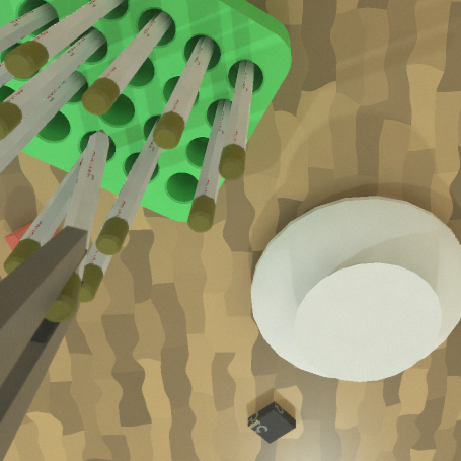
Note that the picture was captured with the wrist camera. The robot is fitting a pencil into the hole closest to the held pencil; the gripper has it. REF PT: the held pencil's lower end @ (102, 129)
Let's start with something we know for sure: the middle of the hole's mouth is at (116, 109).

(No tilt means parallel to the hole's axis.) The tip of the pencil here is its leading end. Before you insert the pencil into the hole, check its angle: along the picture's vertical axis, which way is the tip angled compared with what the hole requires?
Down
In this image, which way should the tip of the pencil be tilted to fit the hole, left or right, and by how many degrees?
Right, 10 degrees
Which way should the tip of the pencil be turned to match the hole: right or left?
Right
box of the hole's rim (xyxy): [97, 92, 134, 125]
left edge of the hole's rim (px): (98, 110)
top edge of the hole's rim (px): (112, 92)
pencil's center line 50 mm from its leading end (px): (90, 177)
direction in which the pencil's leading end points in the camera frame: [-0.28, -0.41, 0.87]
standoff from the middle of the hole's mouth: 21.9 mm
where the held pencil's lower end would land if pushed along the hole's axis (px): (114, 112)
